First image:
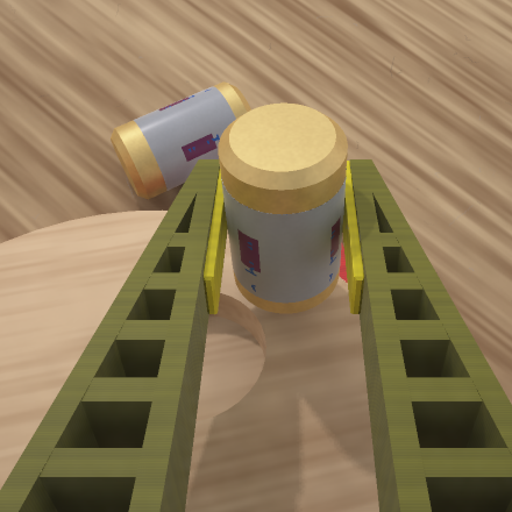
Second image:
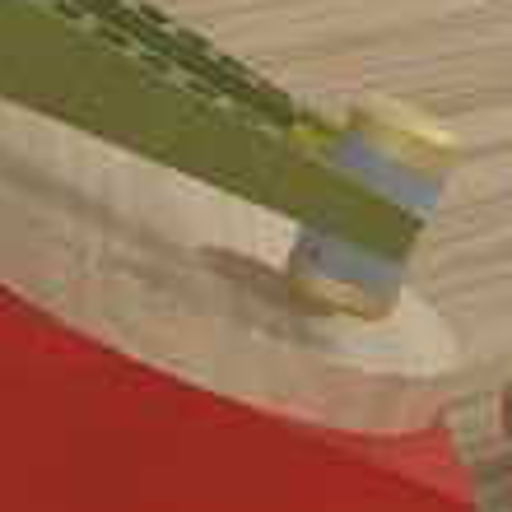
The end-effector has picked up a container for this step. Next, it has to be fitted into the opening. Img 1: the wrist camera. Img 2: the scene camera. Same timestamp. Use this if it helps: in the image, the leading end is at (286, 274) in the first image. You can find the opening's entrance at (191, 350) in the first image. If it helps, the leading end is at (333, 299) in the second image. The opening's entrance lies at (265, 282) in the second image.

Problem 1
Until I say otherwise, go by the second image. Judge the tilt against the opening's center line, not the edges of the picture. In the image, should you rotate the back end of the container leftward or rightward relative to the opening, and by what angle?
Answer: Rightward, 3°
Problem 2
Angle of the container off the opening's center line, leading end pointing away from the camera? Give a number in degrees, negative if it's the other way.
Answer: -1
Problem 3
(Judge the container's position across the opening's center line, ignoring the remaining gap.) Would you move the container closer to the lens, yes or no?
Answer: No
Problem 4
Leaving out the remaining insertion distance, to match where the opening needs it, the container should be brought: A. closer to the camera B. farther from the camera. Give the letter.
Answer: B
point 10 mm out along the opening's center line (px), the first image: (185, 319)
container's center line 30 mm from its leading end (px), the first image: (283, 168)
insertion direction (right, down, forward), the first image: [0.00, 0.77, 0.63]
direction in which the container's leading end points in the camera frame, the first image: [0.01, 0.74, 0.67]
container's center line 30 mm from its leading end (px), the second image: (397, 150)
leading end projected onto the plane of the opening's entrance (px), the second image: (317, 333)
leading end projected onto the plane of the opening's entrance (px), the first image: (286, 295)
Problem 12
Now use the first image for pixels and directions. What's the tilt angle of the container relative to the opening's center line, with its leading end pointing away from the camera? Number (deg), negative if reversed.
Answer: 3
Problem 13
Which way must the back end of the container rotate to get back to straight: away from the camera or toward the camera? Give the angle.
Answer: Away from the camera, 3°
